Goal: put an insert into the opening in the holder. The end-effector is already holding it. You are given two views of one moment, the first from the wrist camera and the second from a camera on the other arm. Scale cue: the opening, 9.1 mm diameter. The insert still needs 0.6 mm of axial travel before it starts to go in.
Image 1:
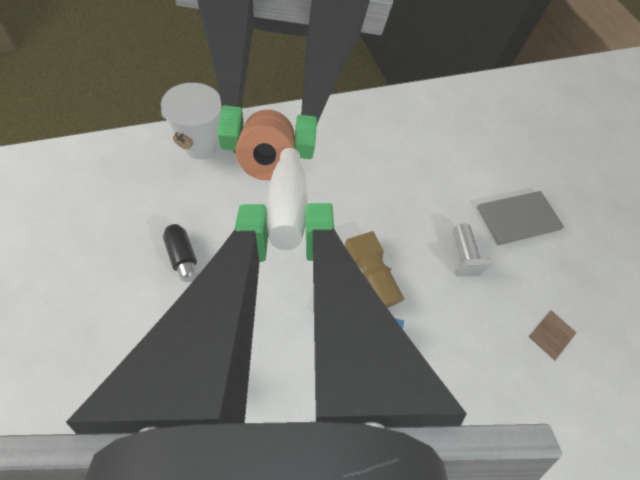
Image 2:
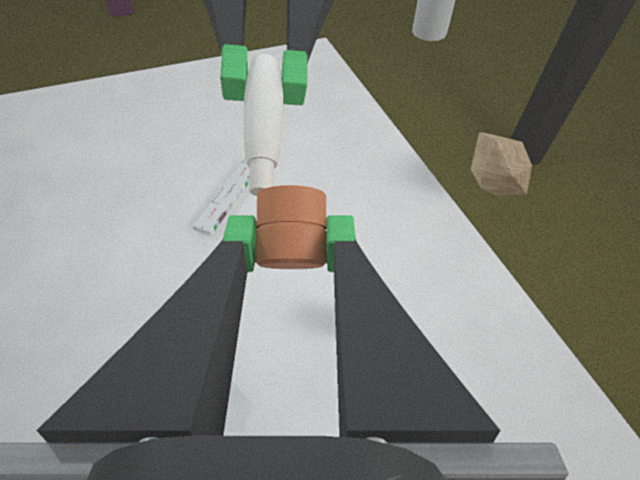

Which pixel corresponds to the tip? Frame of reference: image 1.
(290, 156)
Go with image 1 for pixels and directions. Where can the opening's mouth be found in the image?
(264, 154)
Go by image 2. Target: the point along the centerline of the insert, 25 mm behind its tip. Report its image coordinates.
(263, 126)
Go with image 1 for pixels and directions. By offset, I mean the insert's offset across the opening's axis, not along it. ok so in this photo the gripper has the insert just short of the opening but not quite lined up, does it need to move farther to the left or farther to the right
farther to the left
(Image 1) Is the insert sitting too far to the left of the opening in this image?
No
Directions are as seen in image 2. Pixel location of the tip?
(261, 192)
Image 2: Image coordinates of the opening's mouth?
(291, 194)
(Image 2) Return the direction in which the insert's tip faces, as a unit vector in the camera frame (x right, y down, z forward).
[0.01, 0.96, -0.28]
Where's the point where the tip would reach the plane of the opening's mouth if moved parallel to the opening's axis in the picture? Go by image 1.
(290, 155)
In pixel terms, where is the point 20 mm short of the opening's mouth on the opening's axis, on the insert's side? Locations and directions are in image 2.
(292, 138)
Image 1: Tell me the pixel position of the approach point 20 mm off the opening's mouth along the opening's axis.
(260, 175)
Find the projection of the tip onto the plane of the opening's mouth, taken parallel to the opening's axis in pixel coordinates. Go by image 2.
(261, 194)
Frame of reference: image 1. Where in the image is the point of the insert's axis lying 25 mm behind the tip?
(288, 191)
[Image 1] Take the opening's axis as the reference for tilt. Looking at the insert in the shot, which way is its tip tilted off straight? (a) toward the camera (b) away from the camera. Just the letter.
a
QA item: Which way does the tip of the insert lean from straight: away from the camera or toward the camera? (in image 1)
The tip leans 7.5° toward the camera.
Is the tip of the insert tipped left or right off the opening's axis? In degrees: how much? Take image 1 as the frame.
1.0° left
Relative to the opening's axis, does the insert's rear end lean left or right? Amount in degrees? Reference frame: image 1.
1.0° right
